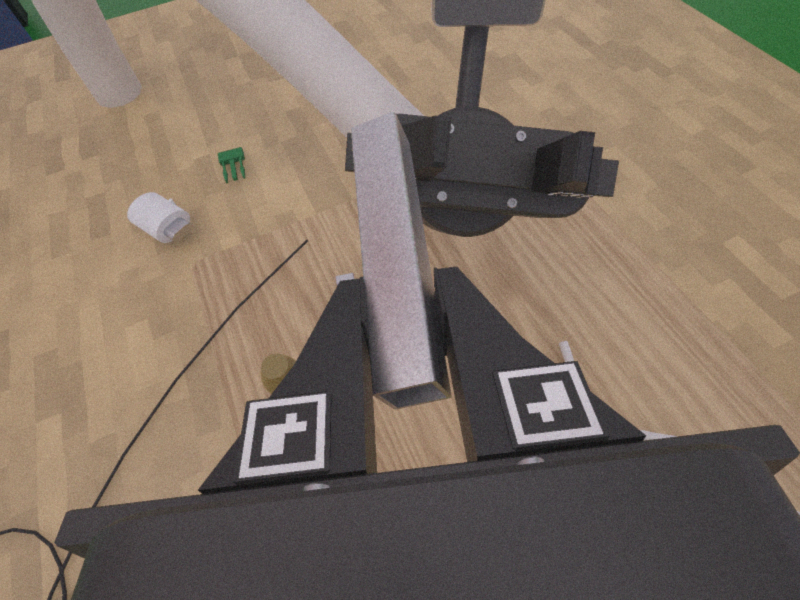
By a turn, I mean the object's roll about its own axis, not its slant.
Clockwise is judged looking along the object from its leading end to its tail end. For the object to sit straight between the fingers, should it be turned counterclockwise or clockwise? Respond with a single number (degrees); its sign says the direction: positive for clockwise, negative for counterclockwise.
-17
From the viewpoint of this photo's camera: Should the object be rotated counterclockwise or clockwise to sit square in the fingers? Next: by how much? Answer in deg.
clockwise, 17 deg
